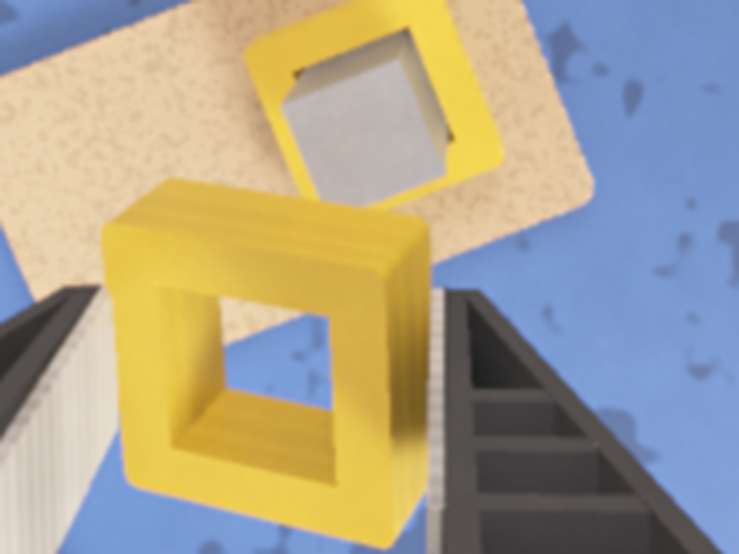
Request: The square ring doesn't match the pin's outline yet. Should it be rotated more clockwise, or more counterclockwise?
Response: It should be rotated more counterclockwise.

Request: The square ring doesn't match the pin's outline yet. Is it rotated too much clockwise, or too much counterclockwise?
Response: It's rotated too much clockwise.

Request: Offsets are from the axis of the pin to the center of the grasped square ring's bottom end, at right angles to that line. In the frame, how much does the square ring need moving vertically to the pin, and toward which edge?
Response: 9.9 mm, toward the top edge

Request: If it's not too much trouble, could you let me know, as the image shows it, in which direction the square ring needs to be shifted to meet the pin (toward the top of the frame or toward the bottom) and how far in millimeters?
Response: Toward the top of the frame, 9.9 mm

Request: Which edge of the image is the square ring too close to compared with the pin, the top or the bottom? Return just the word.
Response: bottom

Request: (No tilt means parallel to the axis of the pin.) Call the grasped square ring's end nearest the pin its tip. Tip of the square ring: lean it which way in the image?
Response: Left

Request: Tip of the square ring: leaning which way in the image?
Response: Right

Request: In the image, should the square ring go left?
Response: No

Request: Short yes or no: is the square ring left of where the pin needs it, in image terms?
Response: Yes

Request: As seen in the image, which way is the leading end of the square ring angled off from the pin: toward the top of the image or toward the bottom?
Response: top

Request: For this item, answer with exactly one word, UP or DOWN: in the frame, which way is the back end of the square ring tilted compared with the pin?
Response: DOWN
